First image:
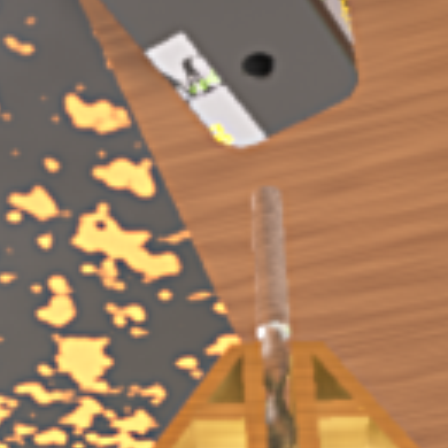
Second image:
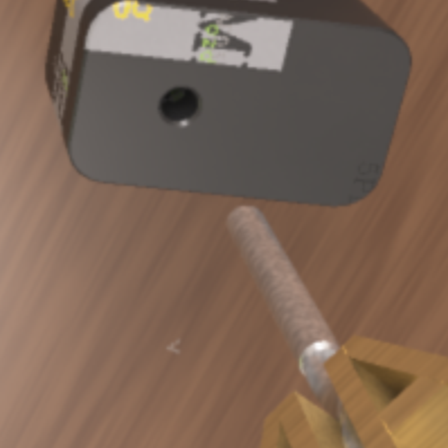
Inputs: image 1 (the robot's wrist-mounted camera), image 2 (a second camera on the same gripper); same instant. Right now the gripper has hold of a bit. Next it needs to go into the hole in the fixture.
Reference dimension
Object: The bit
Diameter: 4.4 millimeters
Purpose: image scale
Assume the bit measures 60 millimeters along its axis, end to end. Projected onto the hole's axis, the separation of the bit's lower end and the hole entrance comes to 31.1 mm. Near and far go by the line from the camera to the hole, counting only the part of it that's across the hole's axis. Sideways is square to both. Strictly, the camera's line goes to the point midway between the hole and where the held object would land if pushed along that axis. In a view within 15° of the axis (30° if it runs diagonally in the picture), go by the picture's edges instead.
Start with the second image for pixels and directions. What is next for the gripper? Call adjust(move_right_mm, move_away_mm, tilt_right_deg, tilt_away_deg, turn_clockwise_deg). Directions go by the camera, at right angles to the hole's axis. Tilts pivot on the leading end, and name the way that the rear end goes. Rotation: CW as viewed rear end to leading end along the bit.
adjust(-0.2, -0.3, 0, 0, 0)
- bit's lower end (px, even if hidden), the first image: [266, 194]
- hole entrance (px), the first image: [259, 67]
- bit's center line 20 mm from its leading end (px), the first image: [272, 295]
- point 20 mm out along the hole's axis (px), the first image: [263, 146]
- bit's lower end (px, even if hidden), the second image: [244, 220]
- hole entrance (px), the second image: [180, 106]
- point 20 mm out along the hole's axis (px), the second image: [217, 173]
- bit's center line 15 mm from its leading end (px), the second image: [284, 293]
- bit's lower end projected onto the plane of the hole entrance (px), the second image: [182, 107]
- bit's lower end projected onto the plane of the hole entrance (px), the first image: [259, 65]
